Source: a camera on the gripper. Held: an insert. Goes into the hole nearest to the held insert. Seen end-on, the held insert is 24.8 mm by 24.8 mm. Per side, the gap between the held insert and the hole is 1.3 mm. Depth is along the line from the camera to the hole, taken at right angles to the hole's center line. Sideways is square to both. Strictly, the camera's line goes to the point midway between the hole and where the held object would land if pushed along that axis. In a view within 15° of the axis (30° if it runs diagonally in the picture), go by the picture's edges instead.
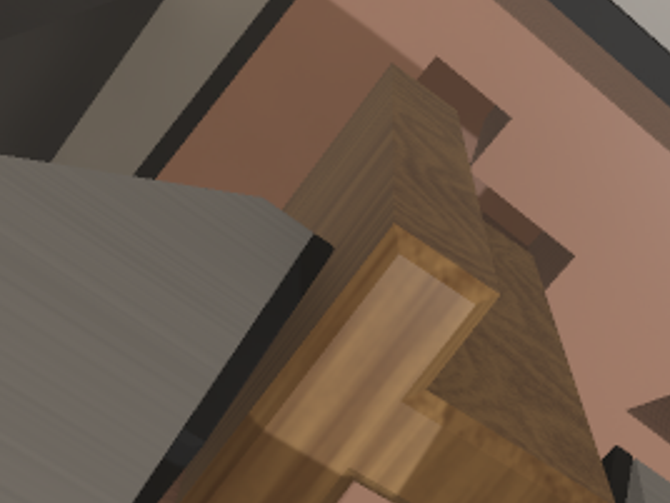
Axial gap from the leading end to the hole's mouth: 10.7 mm
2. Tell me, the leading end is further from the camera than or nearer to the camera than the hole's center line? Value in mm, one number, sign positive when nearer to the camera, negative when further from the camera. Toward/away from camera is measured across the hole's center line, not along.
1.7
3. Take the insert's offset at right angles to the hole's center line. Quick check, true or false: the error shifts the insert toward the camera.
True
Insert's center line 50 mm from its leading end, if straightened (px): [348, 393]
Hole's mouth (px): [458, 218]
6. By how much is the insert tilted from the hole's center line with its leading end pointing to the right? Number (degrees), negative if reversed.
-7
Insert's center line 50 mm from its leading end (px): [434, 393]
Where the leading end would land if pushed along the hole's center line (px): [430, 193]
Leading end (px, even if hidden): [420, 217]
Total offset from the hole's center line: 4.4 mm
